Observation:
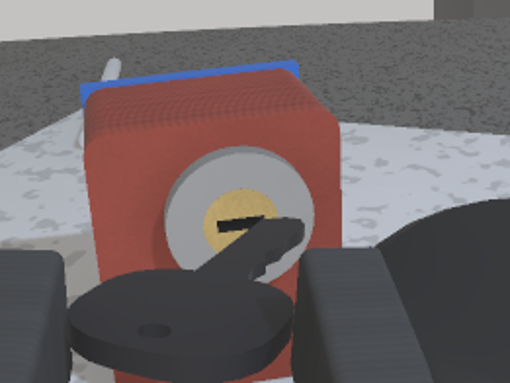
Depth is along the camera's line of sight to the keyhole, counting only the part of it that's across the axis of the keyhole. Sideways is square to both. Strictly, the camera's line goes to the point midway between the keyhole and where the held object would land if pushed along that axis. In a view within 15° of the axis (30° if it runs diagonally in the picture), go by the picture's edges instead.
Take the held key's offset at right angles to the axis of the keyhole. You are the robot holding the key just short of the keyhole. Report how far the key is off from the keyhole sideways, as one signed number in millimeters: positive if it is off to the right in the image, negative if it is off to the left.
+8.4 mm

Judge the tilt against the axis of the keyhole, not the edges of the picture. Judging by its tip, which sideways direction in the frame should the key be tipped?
Left

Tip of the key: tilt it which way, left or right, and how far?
24° to the left

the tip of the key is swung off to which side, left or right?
right

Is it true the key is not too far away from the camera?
Yes

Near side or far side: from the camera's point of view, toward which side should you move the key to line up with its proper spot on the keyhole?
Far side

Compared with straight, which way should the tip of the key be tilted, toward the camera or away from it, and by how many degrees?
Toward the camera, 22°

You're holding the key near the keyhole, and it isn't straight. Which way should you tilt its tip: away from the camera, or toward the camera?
toward

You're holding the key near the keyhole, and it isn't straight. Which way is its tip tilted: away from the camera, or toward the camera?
away

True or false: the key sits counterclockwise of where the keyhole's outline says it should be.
False.

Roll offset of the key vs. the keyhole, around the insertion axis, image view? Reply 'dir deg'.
cw 4

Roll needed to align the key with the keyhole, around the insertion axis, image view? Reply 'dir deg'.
ccw 4
